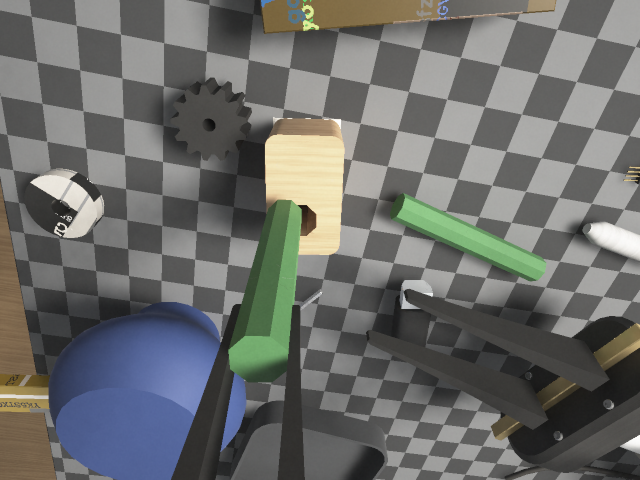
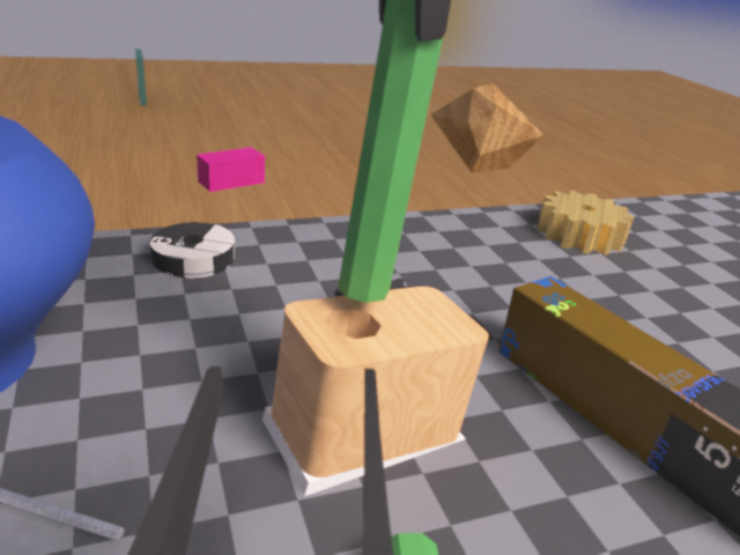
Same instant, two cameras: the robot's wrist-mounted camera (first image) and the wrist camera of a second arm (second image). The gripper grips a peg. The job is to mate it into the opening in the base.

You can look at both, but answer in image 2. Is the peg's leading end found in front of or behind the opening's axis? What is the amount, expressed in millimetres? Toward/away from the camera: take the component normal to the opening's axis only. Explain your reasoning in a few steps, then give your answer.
Image 2: tip at (363, 289), opening at (353, 323)
Image 1: tip at (284, 215), opening at (299, 220)
Let g be the gap along the axis, d the offset away from image 2's camera, and s the offset to the right in image 2
s ≈ 1.1 mm
In image 2 it looks 11.0 mm out along the axis: 0.85 g + 0.52 d = 11.0
In image 1 it looks -7.0 mm across the axis (right is positive): -0.88 d + 0.48 s = -7.0
Solving: g = 7.7 mm, d = 8.6 mm
=> 8.6 mm behind
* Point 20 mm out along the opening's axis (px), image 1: (297, 238)
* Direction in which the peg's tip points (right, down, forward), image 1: [0.00, -0.43, 0.90]
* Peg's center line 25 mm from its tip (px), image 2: (377, 216)
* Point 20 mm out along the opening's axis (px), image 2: (364, 265)
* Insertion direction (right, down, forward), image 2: [-0.17, 0.88, 0.45]
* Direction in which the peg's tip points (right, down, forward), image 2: [-0.17, 0.88, 0.45]
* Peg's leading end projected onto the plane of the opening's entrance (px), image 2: (359, 310)
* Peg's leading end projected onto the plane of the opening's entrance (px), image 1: (286, 209)
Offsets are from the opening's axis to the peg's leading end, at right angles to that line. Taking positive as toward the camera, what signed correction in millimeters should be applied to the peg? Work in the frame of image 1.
-4.9 mm
